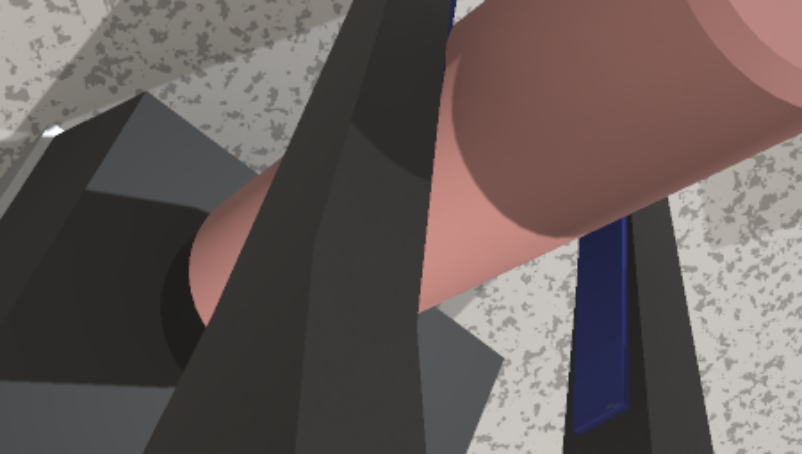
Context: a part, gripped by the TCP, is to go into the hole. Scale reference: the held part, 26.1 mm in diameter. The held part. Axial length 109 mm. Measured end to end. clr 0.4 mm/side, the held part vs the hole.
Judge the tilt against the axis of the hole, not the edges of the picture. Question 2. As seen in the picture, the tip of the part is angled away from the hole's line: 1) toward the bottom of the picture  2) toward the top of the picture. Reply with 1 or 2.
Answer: 1
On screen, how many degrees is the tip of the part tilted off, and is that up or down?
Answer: 8°, down
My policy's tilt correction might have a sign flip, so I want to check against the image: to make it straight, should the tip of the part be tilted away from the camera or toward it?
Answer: The tip should be tilted toward the camera.
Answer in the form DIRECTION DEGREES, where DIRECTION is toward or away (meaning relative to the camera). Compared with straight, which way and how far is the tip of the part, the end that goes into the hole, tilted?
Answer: away 5
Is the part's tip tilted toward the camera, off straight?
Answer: No.
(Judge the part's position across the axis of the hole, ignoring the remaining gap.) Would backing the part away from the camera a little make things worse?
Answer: No
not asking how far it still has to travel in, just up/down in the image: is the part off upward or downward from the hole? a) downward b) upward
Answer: b
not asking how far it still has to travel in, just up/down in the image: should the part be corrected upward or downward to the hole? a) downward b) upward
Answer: a
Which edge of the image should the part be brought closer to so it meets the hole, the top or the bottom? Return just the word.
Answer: bottom
